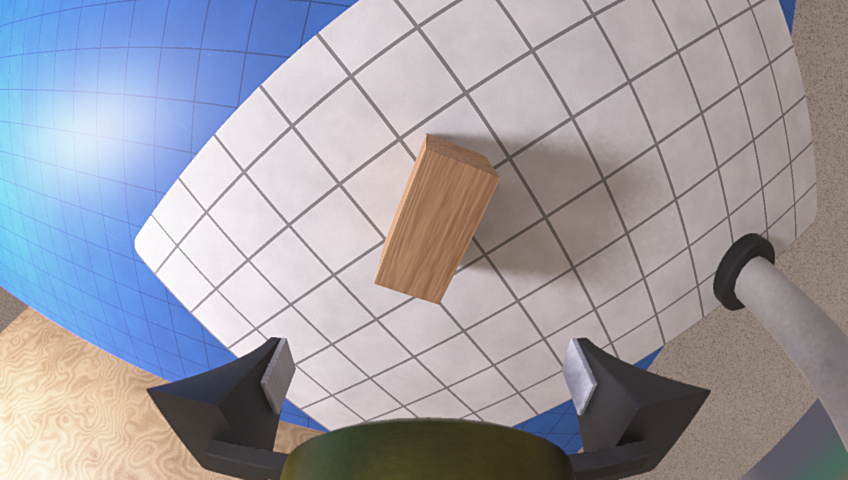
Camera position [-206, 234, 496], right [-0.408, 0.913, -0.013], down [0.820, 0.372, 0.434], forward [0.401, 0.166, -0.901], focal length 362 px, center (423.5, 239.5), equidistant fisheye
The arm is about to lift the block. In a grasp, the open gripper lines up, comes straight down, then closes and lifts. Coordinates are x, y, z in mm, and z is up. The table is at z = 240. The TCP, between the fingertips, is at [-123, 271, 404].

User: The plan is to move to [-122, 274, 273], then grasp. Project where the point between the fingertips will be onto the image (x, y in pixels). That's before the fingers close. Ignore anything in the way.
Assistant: [431, 221]

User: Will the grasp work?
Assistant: Yes.
